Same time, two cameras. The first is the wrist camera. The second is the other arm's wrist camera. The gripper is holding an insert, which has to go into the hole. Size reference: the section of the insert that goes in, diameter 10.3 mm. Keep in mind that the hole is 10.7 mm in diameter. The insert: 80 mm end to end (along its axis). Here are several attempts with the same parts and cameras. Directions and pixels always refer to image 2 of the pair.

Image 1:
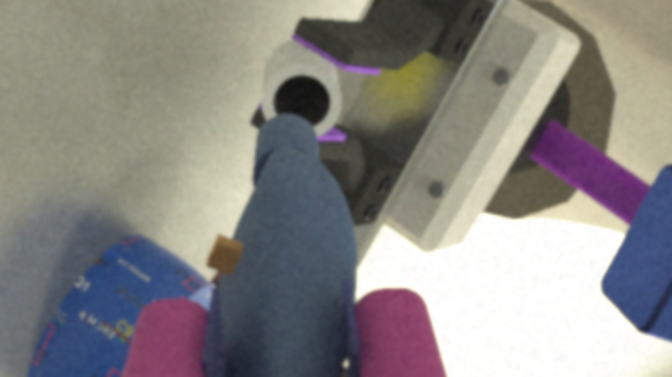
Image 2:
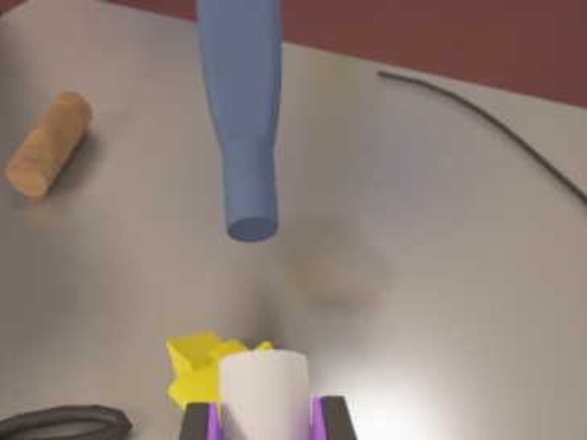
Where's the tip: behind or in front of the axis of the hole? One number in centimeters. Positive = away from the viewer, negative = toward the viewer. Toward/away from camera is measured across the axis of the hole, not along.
0.31
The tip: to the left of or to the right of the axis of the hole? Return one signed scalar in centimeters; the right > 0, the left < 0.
-0.07
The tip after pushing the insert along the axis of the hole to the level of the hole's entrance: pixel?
(259, 367)
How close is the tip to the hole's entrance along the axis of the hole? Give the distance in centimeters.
2.73 cm

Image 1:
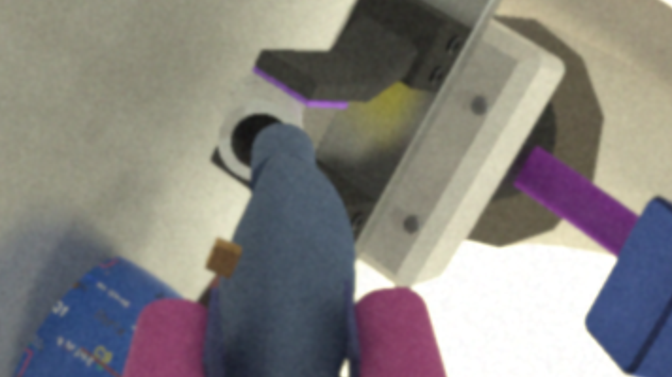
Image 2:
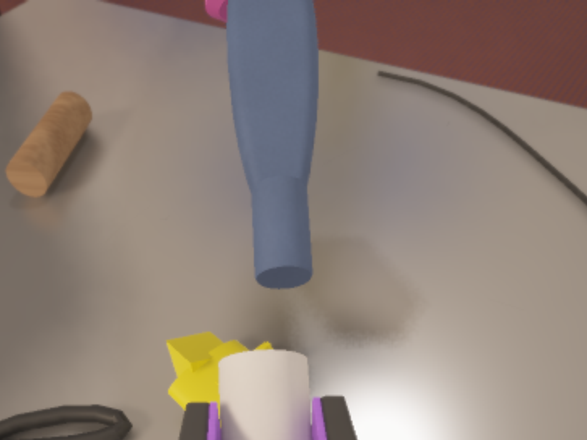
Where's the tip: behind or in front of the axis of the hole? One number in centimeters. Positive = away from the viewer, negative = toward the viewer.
-0.23
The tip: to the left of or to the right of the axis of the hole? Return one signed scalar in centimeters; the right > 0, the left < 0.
0.45
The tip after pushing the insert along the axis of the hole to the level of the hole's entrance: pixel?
(288, 357)
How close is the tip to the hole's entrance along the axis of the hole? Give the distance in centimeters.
1.46 cm

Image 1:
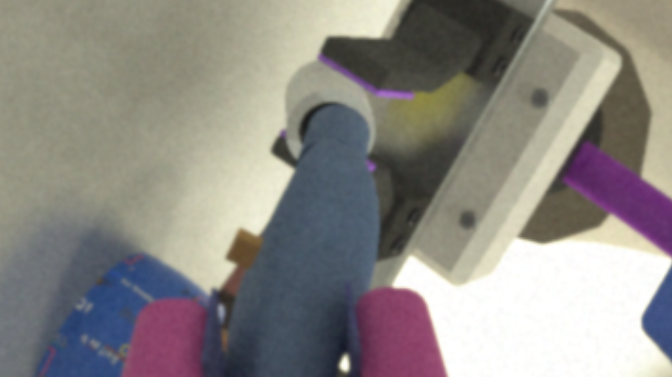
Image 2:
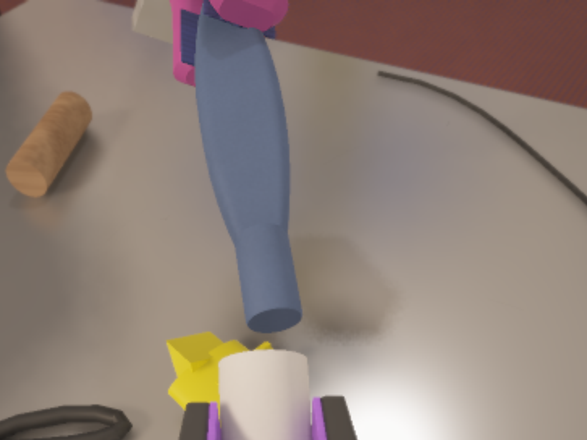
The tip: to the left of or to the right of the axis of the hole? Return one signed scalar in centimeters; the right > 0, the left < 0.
0.25
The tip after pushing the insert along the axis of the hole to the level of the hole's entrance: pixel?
(276, 362)
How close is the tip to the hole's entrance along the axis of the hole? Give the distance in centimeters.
0.76 cm

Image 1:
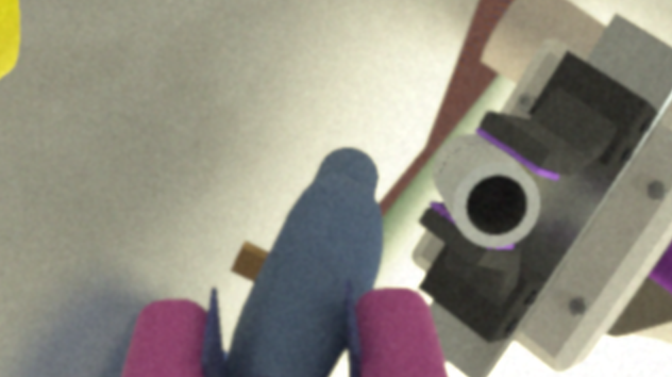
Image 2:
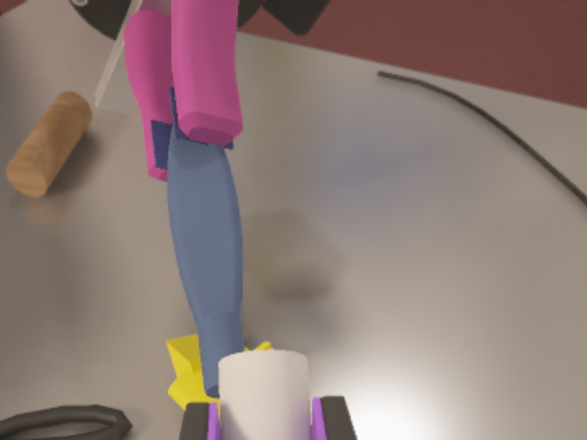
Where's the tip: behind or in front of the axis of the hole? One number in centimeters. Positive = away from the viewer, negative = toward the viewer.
2.57
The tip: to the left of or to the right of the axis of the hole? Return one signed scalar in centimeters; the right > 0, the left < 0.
-0.71
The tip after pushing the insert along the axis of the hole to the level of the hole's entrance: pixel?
(227, 395)
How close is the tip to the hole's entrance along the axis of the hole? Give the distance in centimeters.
0.10 cm

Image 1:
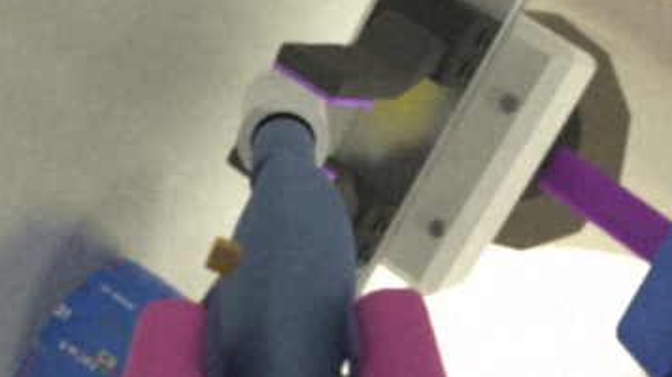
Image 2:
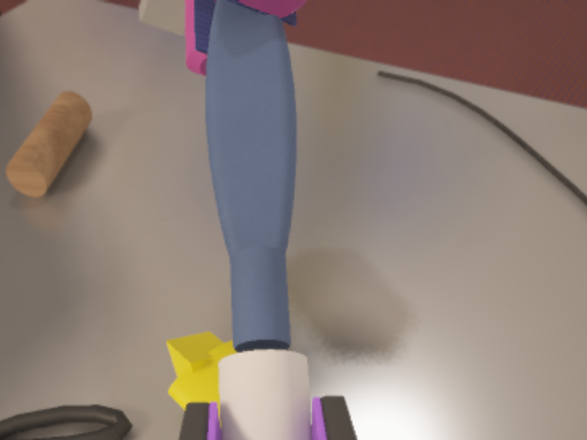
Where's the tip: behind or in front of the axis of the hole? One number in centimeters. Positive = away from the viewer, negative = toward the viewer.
0.00
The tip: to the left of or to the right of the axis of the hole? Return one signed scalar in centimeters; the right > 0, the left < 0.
0.00
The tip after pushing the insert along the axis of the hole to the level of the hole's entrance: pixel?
(262, 362)
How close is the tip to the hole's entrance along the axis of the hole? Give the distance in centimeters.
0.27 cm
